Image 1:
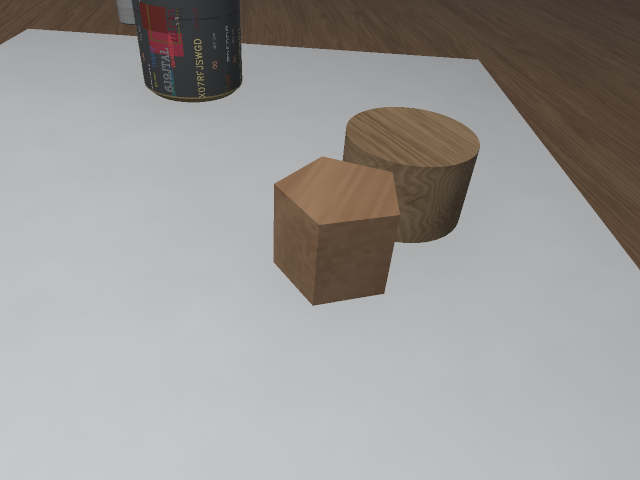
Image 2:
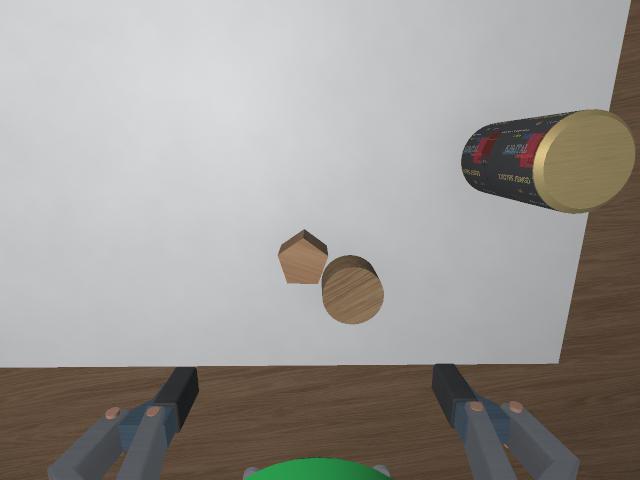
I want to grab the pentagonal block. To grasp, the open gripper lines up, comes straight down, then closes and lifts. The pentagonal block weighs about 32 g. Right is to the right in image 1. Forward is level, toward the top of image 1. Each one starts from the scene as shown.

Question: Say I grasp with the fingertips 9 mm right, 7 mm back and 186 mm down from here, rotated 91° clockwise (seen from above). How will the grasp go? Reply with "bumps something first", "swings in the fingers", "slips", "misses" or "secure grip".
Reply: secure grip

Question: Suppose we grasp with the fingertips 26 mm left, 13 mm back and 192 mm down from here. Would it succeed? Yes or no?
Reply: No

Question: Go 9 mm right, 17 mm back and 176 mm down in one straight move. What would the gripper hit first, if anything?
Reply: The wooden cylinder

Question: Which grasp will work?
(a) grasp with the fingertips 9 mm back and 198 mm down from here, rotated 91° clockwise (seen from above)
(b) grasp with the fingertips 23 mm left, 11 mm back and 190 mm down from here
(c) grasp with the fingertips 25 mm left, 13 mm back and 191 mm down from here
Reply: (a)

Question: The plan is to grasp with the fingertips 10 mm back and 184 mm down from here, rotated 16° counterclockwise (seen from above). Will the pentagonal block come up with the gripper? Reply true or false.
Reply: true

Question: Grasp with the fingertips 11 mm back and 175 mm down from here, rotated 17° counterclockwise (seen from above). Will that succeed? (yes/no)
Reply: yes

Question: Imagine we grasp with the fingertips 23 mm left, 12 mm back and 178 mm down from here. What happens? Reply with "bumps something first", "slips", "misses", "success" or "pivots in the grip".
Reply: slips

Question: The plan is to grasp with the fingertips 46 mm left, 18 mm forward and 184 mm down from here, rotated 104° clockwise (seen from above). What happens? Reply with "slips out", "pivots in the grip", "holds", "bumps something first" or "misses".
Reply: bumps something first

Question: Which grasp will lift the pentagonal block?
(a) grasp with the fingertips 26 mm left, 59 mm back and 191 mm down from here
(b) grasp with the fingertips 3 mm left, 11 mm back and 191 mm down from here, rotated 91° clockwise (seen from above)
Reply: (b)
